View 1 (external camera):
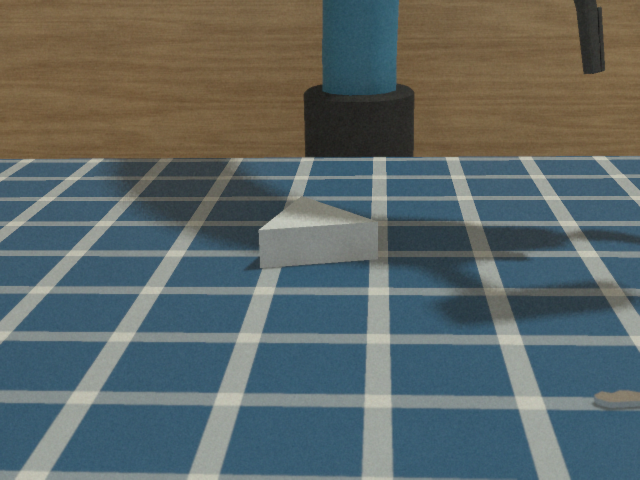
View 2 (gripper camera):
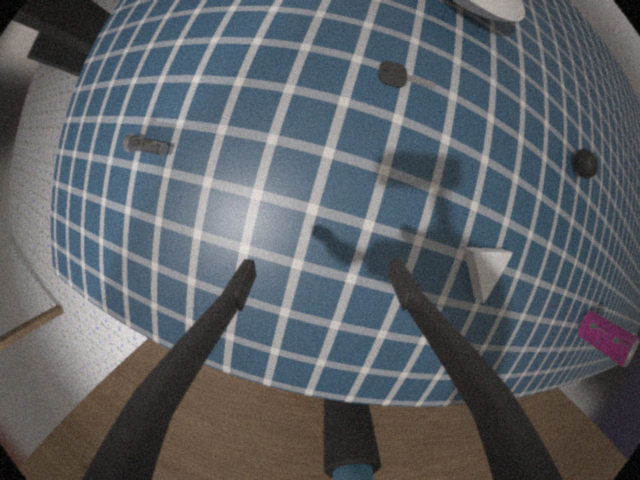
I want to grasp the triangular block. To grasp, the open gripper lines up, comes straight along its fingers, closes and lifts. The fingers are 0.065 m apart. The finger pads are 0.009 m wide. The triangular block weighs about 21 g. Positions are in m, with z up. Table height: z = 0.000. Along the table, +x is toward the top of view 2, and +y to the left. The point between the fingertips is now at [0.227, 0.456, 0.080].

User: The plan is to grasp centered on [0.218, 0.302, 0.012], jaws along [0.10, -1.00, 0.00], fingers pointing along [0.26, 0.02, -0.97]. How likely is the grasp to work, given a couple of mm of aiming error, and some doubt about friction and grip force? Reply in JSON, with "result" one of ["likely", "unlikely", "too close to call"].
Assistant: {"result": "likely"}
